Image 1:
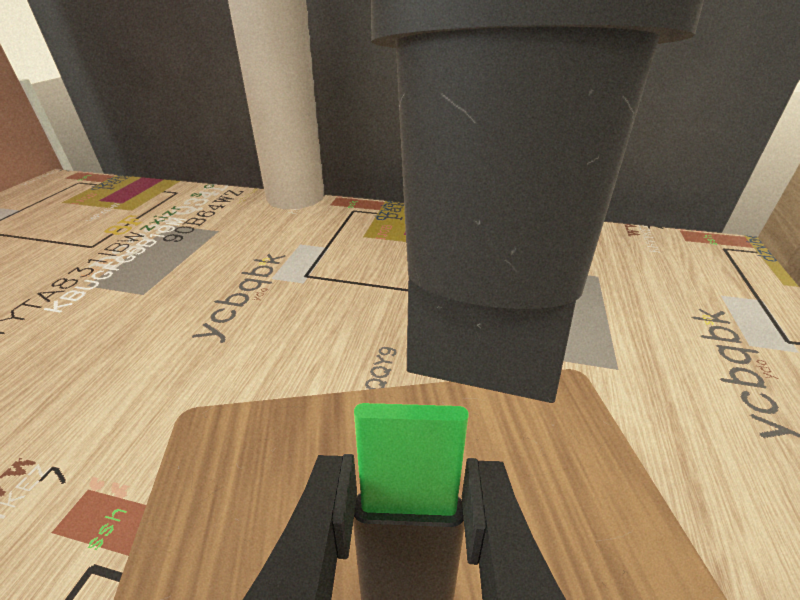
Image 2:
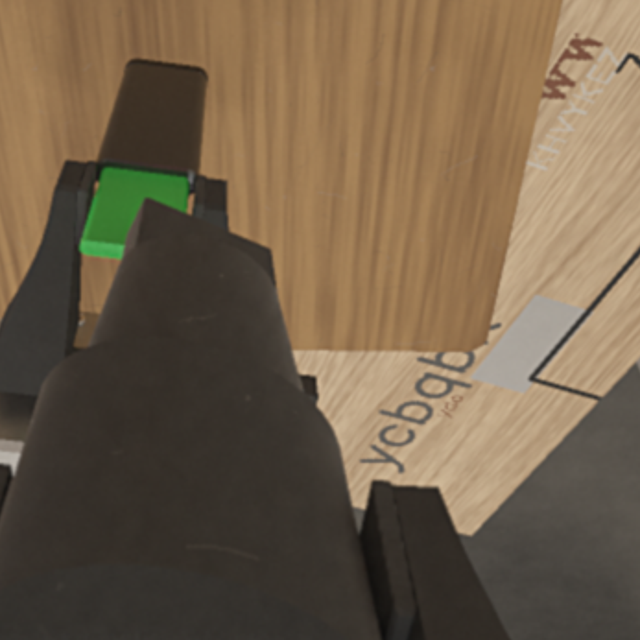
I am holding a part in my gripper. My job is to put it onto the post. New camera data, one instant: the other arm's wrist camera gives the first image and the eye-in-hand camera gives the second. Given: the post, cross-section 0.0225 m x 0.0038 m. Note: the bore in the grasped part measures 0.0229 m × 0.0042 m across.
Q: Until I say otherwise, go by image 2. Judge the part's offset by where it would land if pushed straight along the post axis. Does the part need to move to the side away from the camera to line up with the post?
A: Yes
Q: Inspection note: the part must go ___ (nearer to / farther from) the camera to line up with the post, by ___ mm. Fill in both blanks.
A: Farther from, 8 mm
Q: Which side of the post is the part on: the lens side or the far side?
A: the lens side
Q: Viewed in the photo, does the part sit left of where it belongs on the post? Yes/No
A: No
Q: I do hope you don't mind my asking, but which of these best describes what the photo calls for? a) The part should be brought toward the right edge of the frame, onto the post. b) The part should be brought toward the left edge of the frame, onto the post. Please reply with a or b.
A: b
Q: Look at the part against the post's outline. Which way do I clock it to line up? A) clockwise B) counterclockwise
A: B
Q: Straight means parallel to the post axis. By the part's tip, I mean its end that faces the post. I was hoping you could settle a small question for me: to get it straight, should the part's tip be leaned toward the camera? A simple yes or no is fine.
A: Yes
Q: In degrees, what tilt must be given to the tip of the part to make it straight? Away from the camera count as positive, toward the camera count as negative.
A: -7.3°
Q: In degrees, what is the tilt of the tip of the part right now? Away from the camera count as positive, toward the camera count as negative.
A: +7.3°
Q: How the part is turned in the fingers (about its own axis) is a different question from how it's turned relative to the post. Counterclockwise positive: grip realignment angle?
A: +22.4°
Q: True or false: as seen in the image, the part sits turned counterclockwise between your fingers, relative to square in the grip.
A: False
